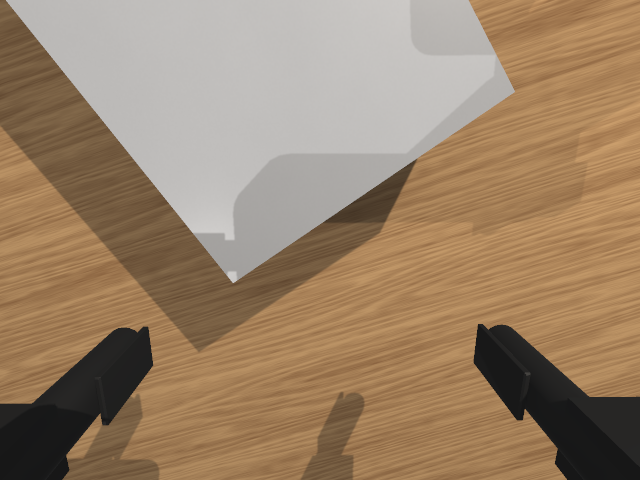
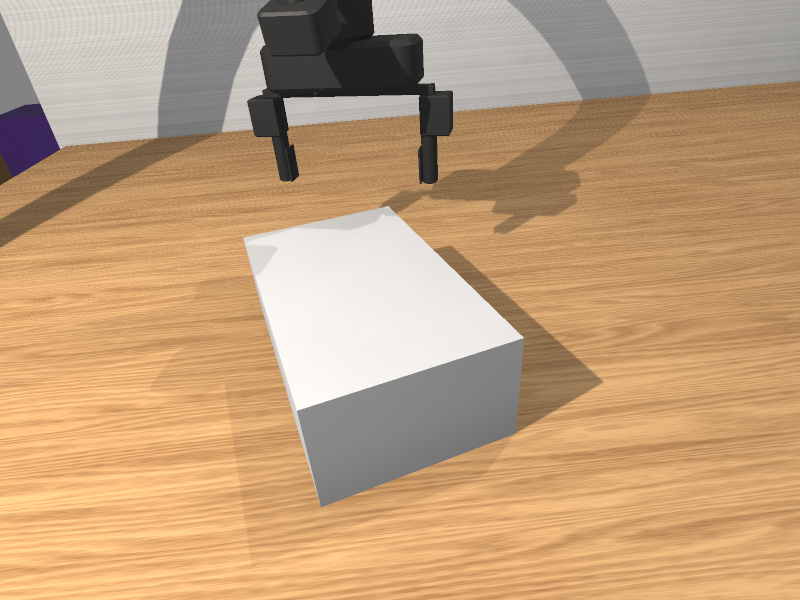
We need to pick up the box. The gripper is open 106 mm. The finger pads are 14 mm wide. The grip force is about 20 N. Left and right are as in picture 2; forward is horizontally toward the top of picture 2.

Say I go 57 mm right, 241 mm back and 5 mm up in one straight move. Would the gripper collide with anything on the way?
No
